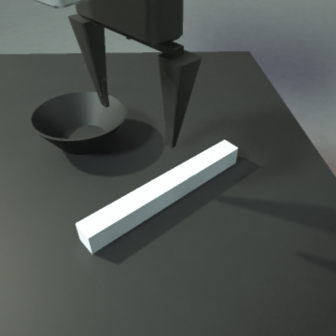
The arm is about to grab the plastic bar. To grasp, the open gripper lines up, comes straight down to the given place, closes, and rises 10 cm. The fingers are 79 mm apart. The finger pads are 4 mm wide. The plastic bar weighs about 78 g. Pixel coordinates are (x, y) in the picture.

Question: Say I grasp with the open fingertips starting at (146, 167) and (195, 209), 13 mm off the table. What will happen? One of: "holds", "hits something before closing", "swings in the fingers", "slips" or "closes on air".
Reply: holds
